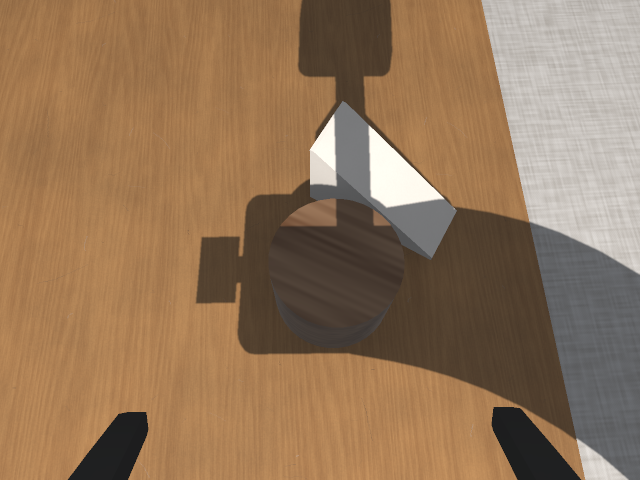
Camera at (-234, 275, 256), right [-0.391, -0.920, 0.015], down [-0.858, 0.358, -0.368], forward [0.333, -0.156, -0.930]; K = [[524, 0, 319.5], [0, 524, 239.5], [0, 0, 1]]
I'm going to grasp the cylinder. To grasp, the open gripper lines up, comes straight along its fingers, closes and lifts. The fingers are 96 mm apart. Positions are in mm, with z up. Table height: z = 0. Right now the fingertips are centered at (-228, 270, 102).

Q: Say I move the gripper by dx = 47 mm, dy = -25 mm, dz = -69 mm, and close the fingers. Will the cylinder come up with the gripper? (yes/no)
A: yes

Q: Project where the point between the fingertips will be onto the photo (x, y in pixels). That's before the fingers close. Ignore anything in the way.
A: (328, 298)

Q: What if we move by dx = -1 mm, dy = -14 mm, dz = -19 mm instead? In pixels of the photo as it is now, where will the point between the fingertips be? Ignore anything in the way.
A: (361, 407)

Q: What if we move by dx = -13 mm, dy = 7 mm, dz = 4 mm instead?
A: (315, 475)

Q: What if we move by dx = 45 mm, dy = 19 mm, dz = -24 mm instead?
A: (216, 317)

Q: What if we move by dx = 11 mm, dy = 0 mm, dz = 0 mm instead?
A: (305, 379)

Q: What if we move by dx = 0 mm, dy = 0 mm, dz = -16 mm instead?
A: (320, 420)

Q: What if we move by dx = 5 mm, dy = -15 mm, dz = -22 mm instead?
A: (357, 388)

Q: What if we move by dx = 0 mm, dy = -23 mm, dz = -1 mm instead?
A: (394, 385)

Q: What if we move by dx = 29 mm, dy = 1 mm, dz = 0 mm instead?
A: (281, 324)
